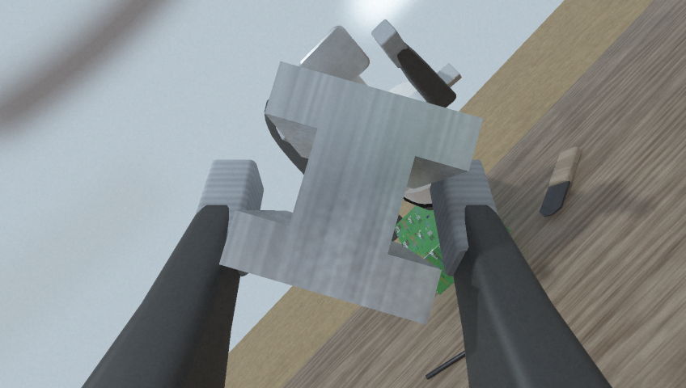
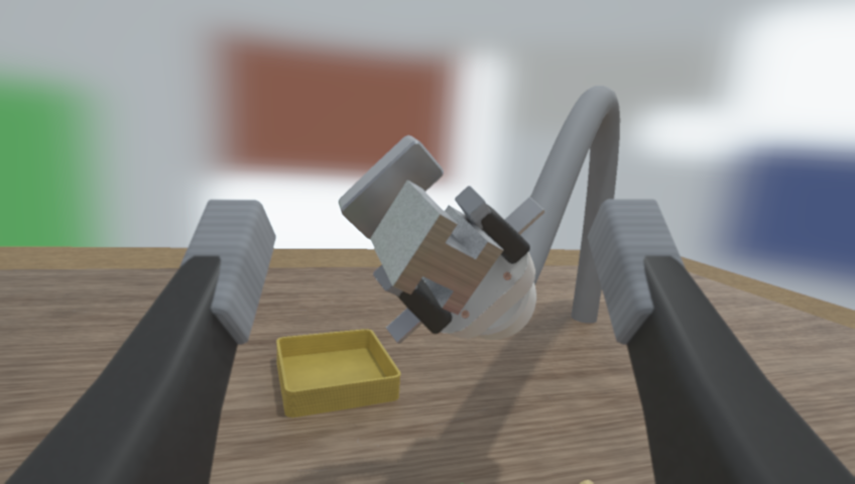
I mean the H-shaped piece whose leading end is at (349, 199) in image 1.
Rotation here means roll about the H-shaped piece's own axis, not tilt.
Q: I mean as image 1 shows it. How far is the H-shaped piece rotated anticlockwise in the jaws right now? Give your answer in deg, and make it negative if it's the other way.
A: -16

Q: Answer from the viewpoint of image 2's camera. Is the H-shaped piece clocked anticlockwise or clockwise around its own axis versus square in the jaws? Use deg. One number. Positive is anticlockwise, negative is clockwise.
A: 16

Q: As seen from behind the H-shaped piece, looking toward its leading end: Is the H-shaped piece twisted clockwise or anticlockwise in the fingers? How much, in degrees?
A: clockwise, 16°

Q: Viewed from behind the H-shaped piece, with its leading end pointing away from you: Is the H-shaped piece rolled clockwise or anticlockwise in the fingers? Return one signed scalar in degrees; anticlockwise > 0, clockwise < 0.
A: -16
